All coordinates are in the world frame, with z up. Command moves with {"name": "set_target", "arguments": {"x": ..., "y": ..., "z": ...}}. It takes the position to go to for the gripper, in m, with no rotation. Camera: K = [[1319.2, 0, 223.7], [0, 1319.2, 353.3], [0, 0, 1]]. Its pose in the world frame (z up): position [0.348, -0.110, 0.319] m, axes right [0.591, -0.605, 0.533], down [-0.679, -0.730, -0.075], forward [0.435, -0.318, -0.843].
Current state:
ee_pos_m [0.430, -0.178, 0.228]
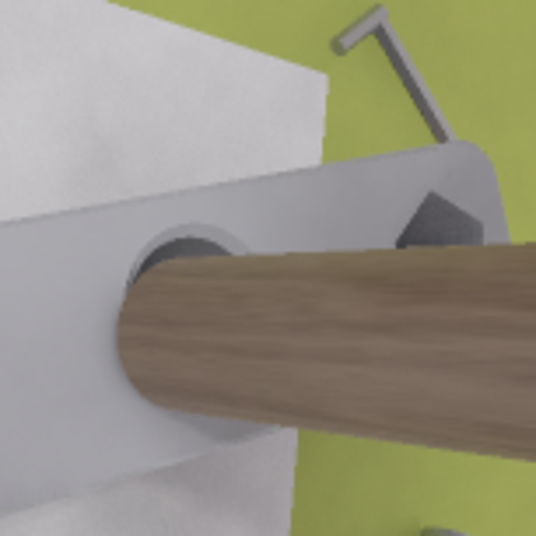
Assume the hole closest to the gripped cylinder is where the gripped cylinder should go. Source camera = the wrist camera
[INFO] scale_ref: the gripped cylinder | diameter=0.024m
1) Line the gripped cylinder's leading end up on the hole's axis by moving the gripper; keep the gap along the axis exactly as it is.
{"name": "set_target", "arguments": {"x": 0.438, "y": -0.180, "z": 0.228}}
